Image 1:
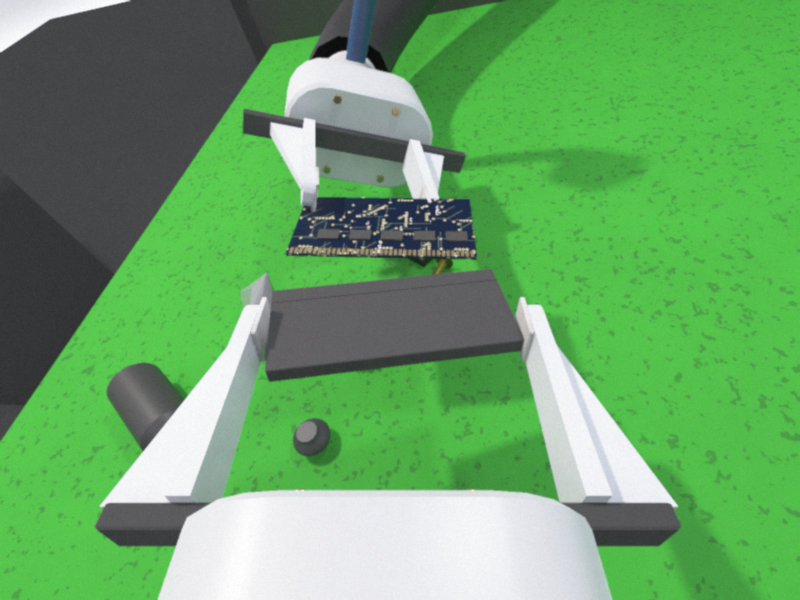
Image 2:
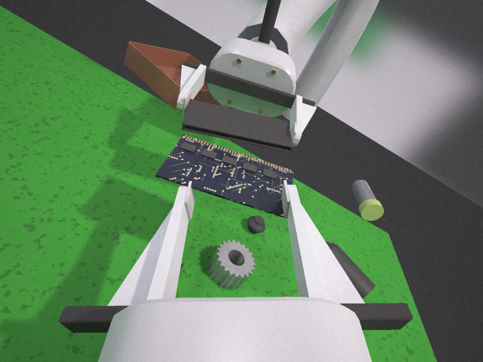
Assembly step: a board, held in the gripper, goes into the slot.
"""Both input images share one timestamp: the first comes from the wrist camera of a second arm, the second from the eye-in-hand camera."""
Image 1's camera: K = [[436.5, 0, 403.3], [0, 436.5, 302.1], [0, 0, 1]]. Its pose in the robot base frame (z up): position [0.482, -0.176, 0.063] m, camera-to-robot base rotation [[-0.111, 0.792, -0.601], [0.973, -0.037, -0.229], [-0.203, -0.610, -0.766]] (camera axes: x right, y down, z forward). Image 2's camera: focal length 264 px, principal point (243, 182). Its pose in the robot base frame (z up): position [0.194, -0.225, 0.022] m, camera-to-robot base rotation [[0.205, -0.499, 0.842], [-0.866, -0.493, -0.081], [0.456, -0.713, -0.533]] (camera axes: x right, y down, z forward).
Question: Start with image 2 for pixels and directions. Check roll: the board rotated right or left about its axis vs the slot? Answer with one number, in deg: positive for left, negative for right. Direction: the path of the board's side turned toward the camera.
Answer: 0
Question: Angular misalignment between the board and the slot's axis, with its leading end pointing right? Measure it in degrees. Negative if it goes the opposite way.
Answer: 11
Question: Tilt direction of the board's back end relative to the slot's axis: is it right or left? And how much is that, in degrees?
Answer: left, 11 degrees
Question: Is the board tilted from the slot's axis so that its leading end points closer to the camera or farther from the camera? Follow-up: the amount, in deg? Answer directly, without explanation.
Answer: farther, 3 degrees
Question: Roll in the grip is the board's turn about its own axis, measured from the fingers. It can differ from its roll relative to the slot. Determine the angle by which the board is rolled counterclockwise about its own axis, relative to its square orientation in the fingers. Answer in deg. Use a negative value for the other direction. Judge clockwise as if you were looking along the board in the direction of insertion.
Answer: -16
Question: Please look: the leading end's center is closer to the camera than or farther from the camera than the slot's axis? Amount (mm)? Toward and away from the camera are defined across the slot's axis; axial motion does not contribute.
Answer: closer, 0.1 mm
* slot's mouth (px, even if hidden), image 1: (385, 284)
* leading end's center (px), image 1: (380, 256)
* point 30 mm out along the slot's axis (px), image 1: (376, 239)
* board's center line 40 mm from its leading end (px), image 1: (387, 205)
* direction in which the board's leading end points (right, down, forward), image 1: [-0.04, 0.70, -0.72]
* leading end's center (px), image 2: (238, 153)
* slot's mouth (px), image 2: (239, 138)
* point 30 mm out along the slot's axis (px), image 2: (239, 164)
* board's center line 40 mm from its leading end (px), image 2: (225, 191)
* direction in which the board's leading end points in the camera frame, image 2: [0.18, -0.64, 0.75]
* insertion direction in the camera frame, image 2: [-0.01, -0.69, 0.73]
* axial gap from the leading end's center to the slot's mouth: 17.7 mm
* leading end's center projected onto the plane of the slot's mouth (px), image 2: (238, 138)
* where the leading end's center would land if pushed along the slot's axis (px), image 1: (386, 284)
